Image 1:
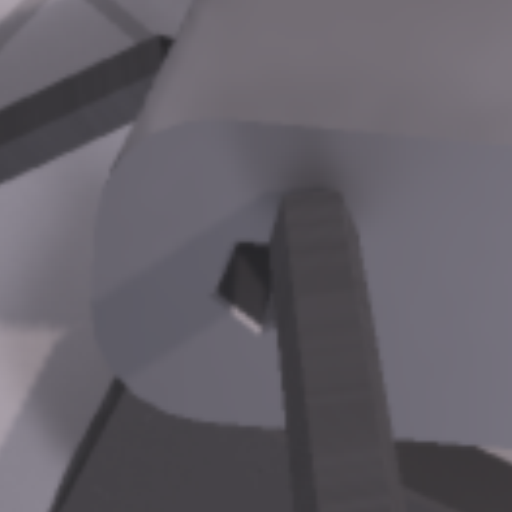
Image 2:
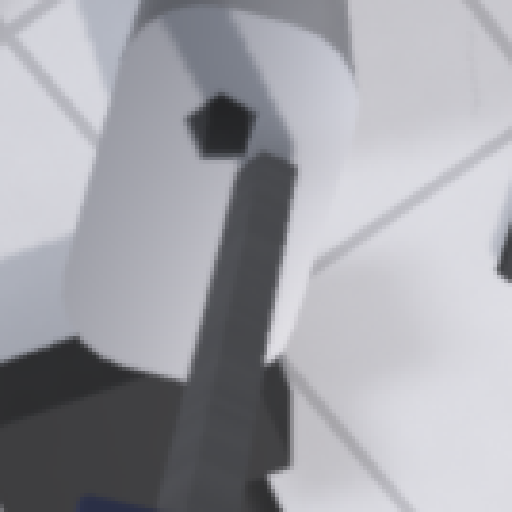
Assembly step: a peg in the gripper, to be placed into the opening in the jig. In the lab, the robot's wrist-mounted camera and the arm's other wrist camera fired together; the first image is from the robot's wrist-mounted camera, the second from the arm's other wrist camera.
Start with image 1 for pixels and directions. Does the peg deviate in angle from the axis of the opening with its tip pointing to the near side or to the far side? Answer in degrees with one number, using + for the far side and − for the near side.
-1
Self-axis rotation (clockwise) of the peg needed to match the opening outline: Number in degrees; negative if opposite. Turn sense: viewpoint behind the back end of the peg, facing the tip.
7
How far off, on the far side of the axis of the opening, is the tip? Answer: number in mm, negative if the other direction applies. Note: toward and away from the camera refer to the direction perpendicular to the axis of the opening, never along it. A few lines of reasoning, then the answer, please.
Image 1: tip at (312, 225), opening at (263, 284)
Image 2: tip at (269, 177), opening at (222, 128)
Let g be the gap along the axis, d the offset away from image 1's camera, and s the offset to the right in image 1
s ≈ 2.4 mm
In image 1 it looks -4.9 mm out along the axis: 0.52 g + 0.86 d - 0.01 s = -4.9
In image 2 it looks 4.5 mm out along the axis: 0.41 g - 0.3 d + 0.86 s = 4.5
Solving: g = 1.2 mm, d = -6.4 mm
So: -6.4
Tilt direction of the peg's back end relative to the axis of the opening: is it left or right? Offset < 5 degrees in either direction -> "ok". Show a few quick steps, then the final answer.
Tip at (312, 225)
30 mm back along its center line: (349, 495)
If it were straight, that would be at (249, 469)
The difference has a component of 103.7 px right
At about 16.34 px/mm, that's 103.7 / 16.34 = 6.3 mm
Its back end leans asin(6.3 / 30) = 12° that way, so its tip points left
So: right
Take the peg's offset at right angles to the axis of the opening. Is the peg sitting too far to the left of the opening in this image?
No
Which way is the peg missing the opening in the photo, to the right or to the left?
It's missing it to the right.
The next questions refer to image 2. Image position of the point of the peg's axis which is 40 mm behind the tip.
(207, 484)
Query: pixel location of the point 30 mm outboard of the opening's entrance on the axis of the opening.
(206, 277)
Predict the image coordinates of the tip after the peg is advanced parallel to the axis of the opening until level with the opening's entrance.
(269, 172)
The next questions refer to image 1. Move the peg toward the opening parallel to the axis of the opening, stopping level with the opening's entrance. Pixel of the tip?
(314, 217)
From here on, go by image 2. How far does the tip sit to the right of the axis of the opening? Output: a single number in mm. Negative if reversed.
5.2
